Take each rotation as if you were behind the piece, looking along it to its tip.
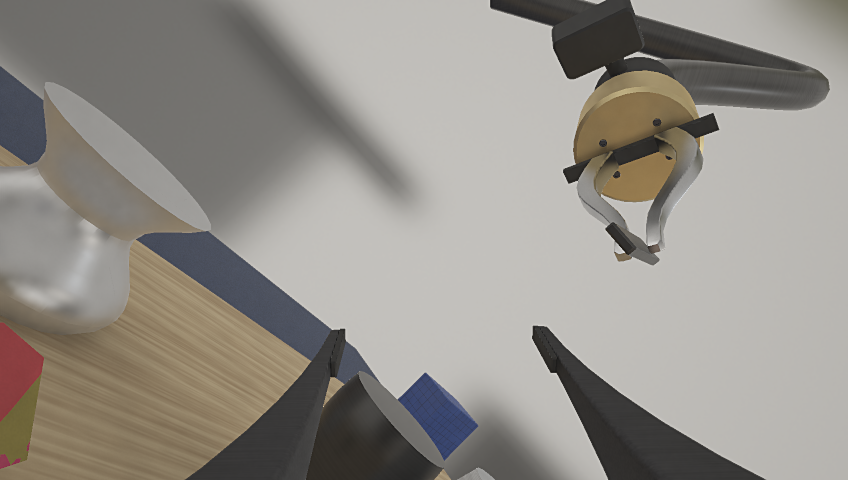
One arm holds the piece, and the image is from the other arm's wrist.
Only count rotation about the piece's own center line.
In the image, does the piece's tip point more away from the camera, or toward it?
Toward

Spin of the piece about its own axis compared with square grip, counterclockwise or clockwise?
Clockwise
